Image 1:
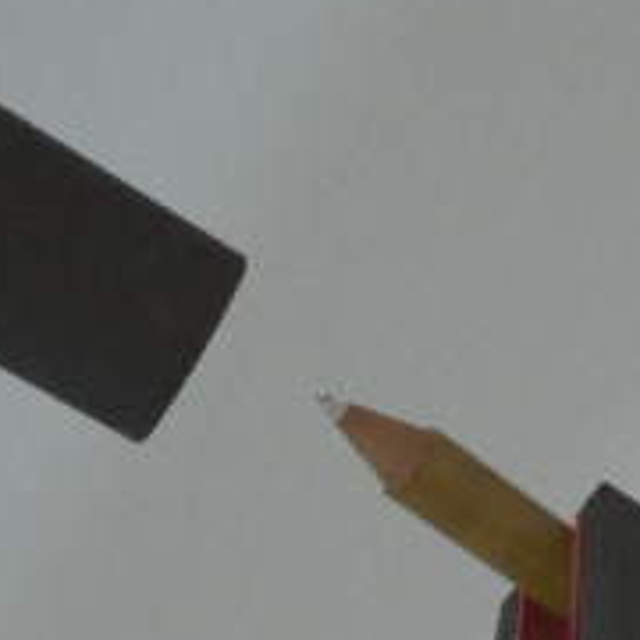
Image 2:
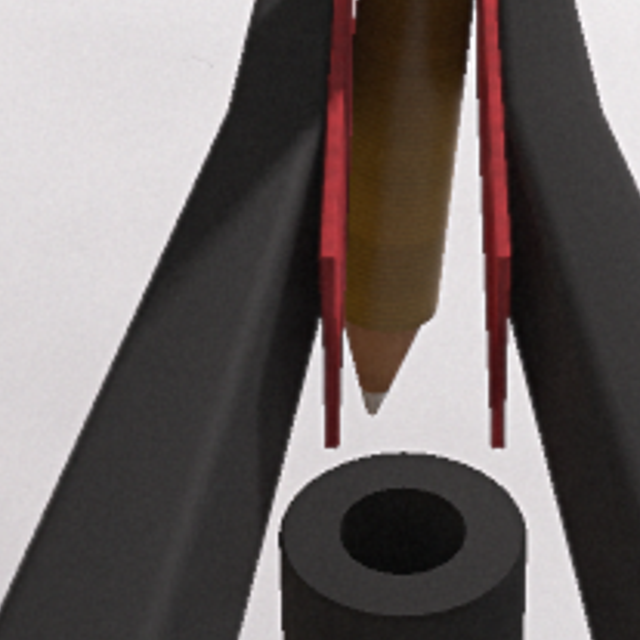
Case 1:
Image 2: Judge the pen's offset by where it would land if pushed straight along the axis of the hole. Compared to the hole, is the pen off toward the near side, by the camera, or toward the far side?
Toward the far side, 1 mm.

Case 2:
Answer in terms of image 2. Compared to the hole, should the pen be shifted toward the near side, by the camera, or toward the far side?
Toward the near side, 1 mm.

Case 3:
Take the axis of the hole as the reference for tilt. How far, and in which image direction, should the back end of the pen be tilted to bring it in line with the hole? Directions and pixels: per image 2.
5.3° to the left

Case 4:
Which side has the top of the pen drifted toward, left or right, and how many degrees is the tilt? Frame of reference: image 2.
Right, 5.3°

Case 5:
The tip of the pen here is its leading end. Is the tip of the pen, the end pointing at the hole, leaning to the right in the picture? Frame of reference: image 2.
No

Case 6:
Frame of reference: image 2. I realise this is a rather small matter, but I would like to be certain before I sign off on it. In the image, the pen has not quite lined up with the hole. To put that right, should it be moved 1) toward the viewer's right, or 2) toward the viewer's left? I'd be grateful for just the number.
1
